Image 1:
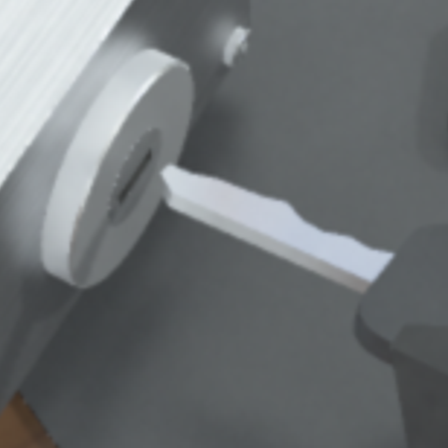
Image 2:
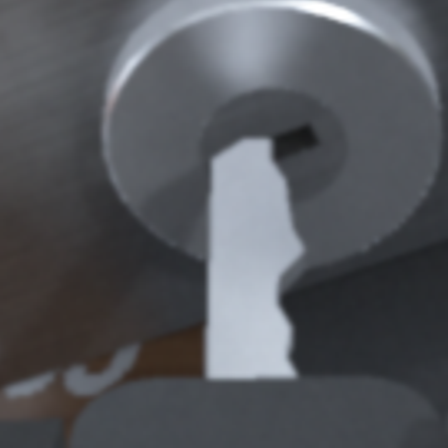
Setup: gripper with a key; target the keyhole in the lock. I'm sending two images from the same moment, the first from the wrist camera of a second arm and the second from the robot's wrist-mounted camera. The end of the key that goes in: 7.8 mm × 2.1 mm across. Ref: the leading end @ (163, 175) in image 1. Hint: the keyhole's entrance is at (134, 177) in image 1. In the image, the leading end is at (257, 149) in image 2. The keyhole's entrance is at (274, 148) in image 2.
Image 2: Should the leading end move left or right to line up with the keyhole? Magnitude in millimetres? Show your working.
Leading end at (257, 149), keyhole at (274, 148)
Gap along the axis ≈ 4.4 mm
Pushed straight in, it lands at (256, 119)
Its miss has a component of 17.0 px left
Scale that way ≈ 10.88 px/mm
Offset = 17.0 / 10.88 = 1.6 mm
Answer: Right, 1.6 mm
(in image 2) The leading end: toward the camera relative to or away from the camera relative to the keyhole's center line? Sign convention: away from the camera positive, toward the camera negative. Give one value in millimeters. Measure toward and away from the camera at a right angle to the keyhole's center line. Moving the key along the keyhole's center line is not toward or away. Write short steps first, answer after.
Image 2: leading end at (257, 149), keyhole at (274, 148)
Image 1: leading end at (163, 175), keyhole at (134, 177)
Let g be the gap along the axis, d the offset away from image 2's camera, and s the offset to the right in image 2
s ≈ -1.6 mm
In image 2 it looks 0.0 mm out along the axis: 0.62 g + 0.79 d + 0.01 s = 0.0
In image 1 it looks 3.2 mm out along the axis: 0.96 g + 0.18 d + 0.23 s = 3.2
Solving: g = 4.4 mm, d = -3.4 mm
Answer: -3.4
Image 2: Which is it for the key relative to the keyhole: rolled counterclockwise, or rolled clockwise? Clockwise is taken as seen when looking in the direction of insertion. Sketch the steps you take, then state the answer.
Across its leading end, its midline runs from (243, 149) to (270, 149)
Matched to the keyhole, that would run from (245, 153) to (268, 144)
So it's rolled about 24° clockwise
Answer: Clockwise
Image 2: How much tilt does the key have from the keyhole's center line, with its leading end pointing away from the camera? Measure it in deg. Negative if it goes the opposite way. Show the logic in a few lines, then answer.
Leading end at (257, 149)
30 mm back along its center line: (258, 387)
If it were straight, that would be at (260, 394)
The difference has a component of 6.9 px toward the camera
At about 8.99 px/mm, that's 6.9 / 8.99 = 0.8 mm
Its rear end leans asin(0.8 / 30) = 2° that way, so its leading end points away from the camera
Answer: 2
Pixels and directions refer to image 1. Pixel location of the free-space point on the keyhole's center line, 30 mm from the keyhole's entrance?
(345, 275)
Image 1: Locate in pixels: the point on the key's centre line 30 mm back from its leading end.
(380, 271)
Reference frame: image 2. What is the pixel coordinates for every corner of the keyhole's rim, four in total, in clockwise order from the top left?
(226, 152), (309, 122), (321, 144), (239, 174)
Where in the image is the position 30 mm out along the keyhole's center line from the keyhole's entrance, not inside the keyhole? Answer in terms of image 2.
(280, 382)
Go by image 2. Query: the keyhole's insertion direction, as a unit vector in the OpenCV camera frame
[-0.06, -0.74, 0.67]
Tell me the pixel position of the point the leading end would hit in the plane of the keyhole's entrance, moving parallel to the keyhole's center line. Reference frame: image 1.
(133, 161)
